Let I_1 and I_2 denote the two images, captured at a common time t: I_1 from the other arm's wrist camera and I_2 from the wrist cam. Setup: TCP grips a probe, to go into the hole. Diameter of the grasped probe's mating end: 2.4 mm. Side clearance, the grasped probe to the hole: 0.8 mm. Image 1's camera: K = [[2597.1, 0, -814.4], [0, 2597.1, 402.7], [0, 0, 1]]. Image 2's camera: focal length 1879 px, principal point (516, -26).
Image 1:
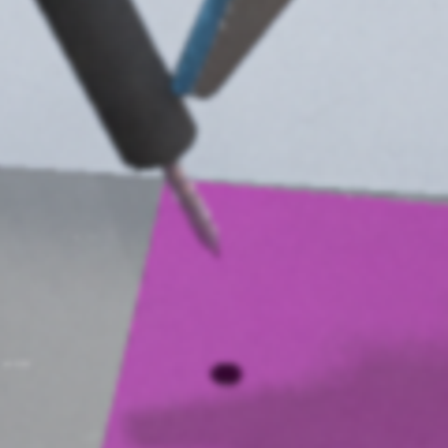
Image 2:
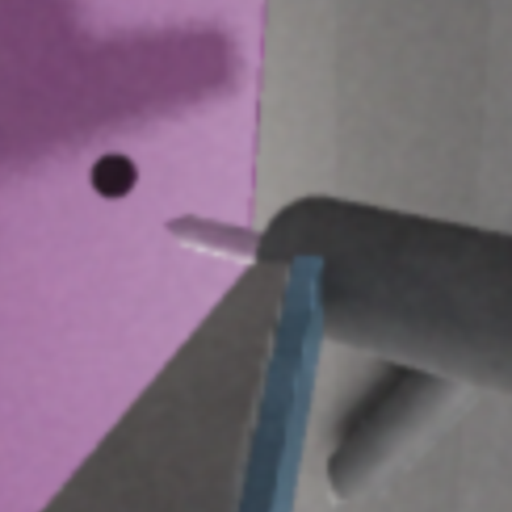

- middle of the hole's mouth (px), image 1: (226, 374)
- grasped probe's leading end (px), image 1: (219, 257)
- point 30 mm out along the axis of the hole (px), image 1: (236, 207)
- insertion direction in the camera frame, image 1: [0.26, 0.63, 0.74]
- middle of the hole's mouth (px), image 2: (113, 175)
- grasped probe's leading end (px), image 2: (166, 224)
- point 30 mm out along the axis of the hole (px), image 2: (163, 230)
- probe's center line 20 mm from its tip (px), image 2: (309, 262)
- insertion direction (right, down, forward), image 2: [-0.32, -0.03, 0.95]
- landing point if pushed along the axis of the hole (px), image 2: (133, 189)
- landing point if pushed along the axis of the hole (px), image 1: (213, 365)
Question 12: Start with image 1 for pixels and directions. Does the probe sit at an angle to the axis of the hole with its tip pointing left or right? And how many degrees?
20° right
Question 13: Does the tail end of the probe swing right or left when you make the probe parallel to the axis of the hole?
right
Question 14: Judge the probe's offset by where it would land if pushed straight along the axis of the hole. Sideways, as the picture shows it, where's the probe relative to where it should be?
Too far left
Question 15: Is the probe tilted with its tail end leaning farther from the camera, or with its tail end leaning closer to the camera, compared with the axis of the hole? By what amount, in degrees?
1° farther
